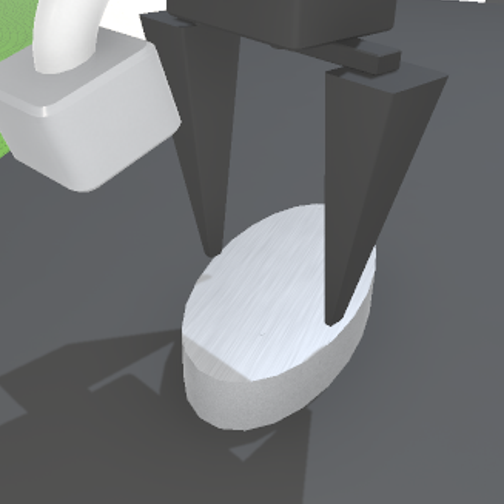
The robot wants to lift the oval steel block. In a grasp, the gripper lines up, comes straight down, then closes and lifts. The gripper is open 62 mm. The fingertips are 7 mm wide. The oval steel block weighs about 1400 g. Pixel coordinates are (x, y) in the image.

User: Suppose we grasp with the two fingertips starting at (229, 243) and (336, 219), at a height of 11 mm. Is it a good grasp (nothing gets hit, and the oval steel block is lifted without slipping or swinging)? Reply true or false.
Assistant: false
